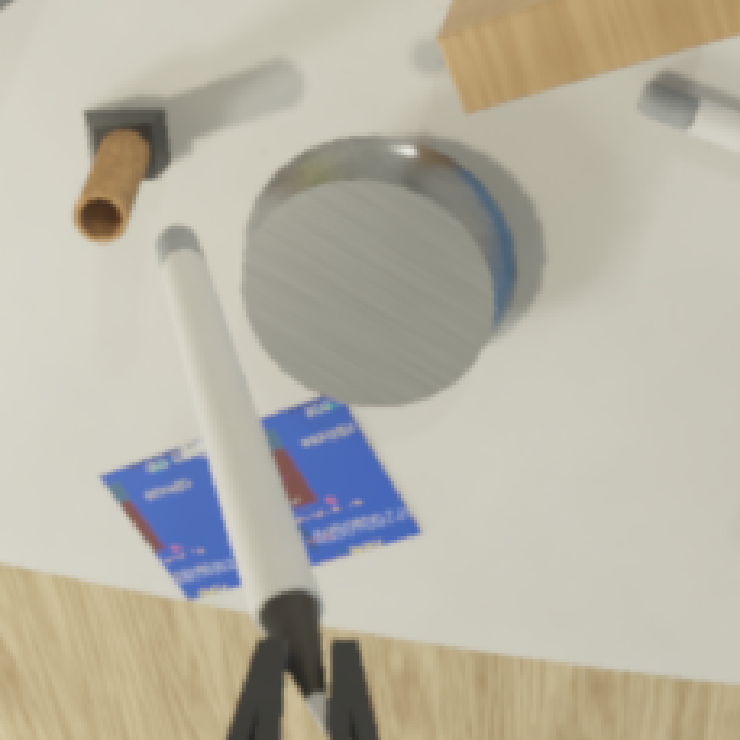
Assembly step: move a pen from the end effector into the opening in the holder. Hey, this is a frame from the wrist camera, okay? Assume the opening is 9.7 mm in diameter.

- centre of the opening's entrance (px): x=100, y=218
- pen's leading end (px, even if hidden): x=176, y=242
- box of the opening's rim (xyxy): [78, 197, 122, 238]
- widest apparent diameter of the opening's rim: 44 px
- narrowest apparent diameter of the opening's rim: 40 px
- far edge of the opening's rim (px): x=95, y=237
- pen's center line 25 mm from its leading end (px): x=192, y=298
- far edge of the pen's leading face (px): x=172, y=258
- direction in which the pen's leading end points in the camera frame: [-0.25, -0.47, 0.84]
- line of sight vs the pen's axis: 25 degrees
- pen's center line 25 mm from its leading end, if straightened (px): x=164, y=300
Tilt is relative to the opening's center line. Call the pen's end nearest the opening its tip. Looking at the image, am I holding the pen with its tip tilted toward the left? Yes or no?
Yes
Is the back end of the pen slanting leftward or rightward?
It slants rightward.
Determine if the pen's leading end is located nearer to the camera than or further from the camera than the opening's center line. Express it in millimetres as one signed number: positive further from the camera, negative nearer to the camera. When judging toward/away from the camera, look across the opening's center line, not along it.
-9.0
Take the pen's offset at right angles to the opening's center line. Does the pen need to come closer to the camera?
No.
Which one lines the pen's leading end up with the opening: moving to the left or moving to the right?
left
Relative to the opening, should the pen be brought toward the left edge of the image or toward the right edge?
It should be brought toward the left edge.
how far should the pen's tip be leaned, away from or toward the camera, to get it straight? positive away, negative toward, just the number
-4°
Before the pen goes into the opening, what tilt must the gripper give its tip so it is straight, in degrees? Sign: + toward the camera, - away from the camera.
+4°
